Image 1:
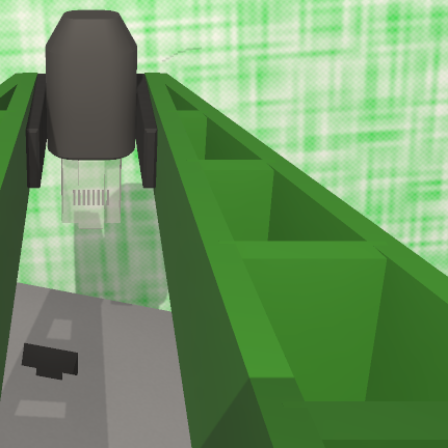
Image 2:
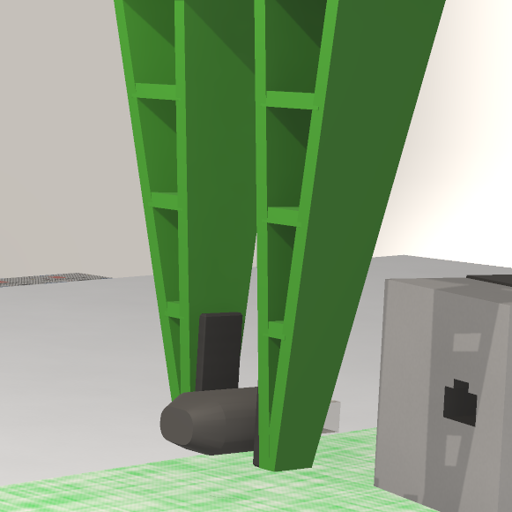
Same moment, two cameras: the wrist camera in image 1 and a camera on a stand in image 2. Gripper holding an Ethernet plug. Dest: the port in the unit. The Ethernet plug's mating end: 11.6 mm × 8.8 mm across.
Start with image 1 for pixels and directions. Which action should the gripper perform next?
Tilt the Ethernet plug's rear end 12° right and 2° to the far side, pivoting on its tip. Shift the Ethernet plug 1.0 mm left. Then push it straight in.
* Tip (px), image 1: [91, 215]
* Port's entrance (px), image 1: [50, 358]
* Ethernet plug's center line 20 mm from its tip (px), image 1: [91, 124]
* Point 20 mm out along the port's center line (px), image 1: [69, 281]
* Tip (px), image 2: [321, 412]
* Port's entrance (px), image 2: [459, 406]
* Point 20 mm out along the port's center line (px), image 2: [385, 410]
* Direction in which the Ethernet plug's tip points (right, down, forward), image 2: [0.79, -0.01, 0.62]
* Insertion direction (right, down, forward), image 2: [0.90, -0.01, 0.43]
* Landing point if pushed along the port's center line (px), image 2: [457, 405]
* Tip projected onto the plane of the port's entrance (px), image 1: [54, 359]
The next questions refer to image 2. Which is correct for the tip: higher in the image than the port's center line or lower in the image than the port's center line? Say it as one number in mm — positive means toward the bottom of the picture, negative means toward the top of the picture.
-0.2
